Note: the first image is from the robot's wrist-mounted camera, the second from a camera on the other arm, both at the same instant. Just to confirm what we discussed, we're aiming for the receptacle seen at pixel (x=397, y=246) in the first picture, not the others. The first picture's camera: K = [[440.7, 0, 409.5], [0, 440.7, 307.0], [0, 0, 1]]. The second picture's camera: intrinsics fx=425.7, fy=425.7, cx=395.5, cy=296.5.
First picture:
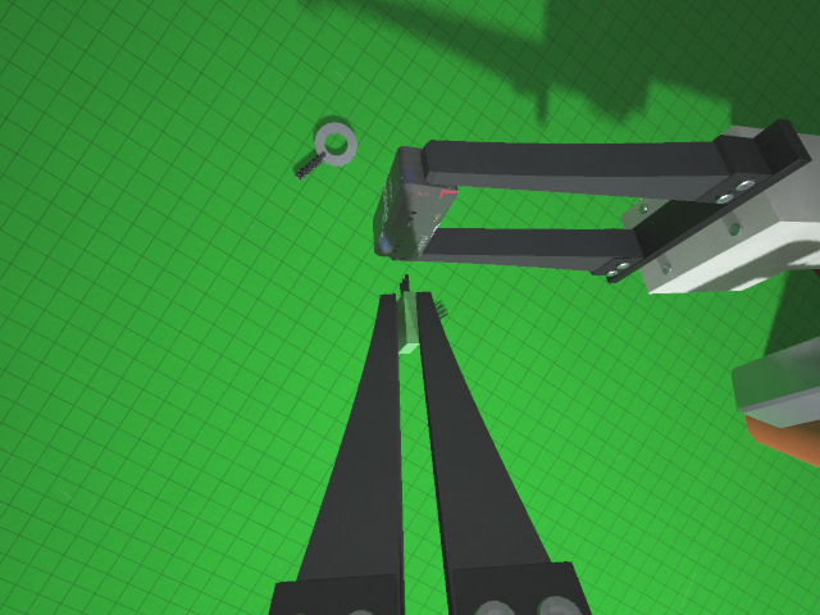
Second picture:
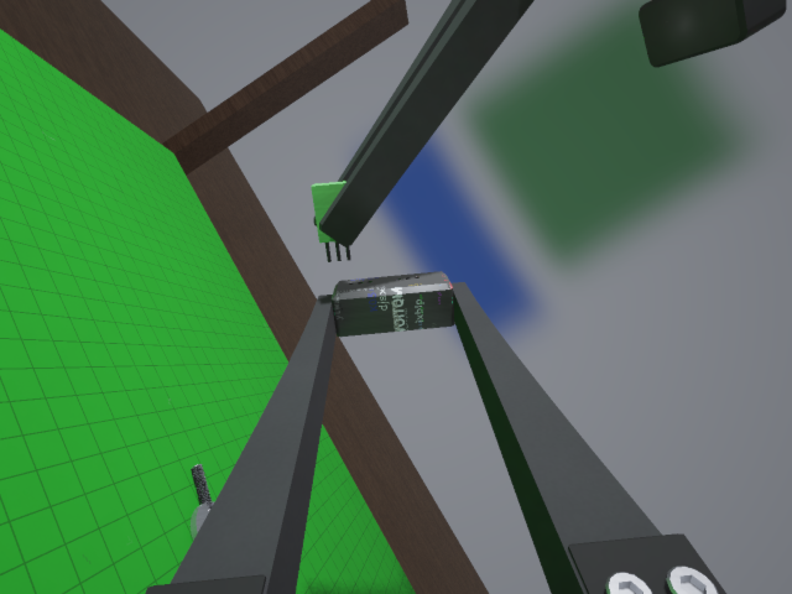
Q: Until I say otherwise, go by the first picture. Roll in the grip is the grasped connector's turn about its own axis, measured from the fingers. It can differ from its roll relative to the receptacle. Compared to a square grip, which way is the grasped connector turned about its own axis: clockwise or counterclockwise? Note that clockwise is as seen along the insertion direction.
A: Clockwise

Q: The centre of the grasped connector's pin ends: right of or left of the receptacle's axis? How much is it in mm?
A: 2 mm right

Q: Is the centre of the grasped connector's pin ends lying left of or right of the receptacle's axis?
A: Right

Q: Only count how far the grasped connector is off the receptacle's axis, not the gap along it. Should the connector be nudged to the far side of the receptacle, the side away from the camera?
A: No

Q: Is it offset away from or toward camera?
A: Away

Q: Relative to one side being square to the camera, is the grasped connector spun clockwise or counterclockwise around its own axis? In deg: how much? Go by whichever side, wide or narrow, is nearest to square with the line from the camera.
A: 18 deg clockwise
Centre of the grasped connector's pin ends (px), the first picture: (404, 279)
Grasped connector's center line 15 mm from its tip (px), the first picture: (406, 317)
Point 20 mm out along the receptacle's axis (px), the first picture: (400, 296)
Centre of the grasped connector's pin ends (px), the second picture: (339, 260)
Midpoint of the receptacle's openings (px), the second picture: (359, 282)
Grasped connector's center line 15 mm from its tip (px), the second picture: (333, 218)
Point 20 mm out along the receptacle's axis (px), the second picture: (353, 229)
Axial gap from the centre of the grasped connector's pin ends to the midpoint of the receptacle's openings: 10 mm
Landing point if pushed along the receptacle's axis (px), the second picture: (342, 287)
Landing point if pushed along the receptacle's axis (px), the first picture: (402, 255)
